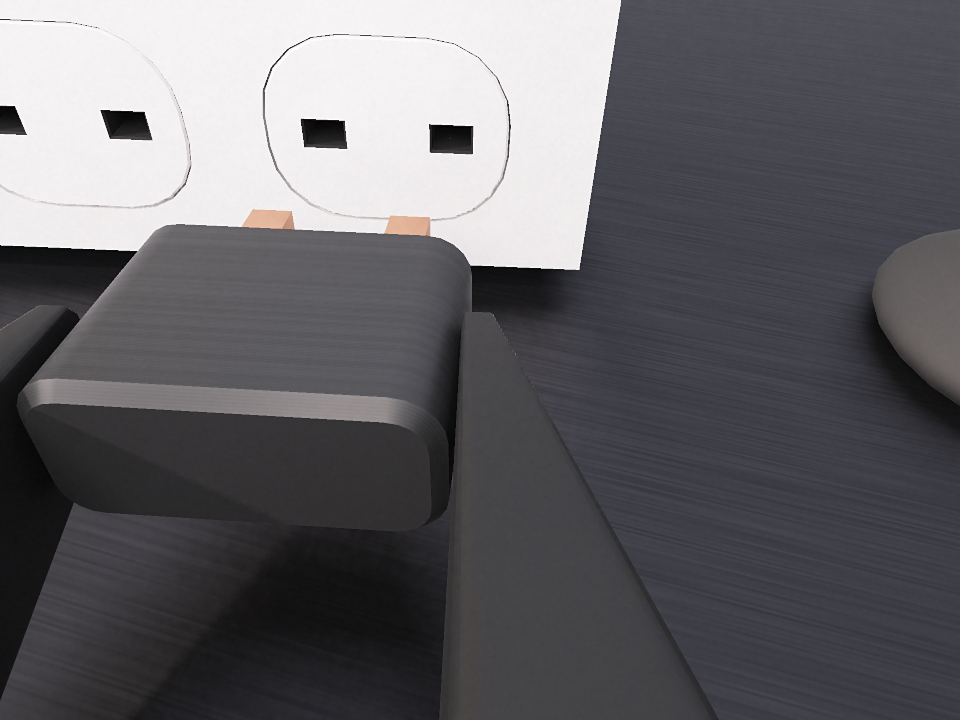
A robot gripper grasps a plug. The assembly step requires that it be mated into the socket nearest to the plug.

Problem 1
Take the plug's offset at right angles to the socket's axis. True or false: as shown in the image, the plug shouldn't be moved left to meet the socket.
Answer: True
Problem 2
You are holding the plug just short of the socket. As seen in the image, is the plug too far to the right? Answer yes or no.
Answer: No
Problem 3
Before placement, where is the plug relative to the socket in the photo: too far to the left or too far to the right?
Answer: It's too far to the left.
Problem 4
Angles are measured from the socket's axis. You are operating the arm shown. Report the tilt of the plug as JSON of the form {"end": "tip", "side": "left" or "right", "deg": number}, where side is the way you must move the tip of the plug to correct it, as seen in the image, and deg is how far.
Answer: {"end": "tip", "side": "left", "deg": 4}
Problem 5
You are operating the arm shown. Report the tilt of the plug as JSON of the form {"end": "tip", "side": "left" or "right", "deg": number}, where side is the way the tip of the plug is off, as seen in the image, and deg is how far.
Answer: {"end": "tip", "side": "right", "deg": 4}
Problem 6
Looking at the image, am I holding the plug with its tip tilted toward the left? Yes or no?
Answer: No
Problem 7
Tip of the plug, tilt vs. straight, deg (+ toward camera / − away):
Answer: -3°
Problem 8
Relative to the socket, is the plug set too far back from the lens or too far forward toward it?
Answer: Too far back from the lens, 7.1 mm.
